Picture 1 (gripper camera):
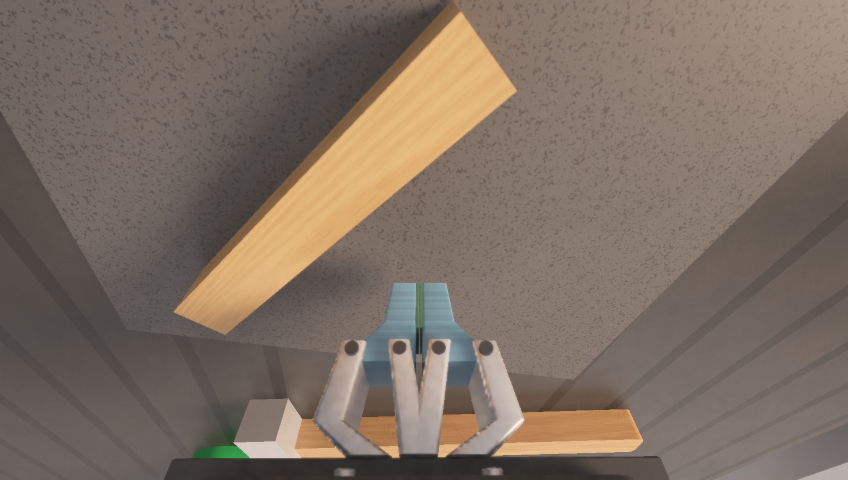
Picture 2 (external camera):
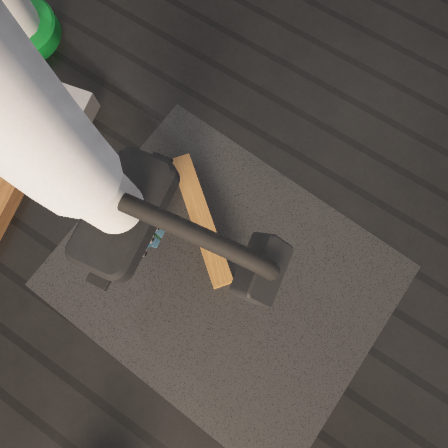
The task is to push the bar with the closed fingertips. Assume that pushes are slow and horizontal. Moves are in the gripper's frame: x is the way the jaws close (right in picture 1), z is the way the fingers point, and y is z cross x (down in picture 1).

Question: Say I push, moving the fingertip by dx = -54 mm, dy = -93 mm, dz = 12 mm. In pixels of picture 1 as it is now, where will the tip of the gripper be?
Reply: [171, 17]

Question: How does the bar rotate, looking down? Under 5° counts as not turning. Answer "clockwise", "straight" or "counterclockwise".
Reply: counterclockwise

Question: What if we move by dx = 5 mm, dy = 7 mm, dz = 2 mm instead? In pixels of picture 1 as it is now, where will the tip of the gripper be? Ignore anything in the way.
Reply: [431, 303]

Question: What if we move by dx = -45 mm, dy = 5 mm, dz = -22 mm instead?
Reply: [296, 359]
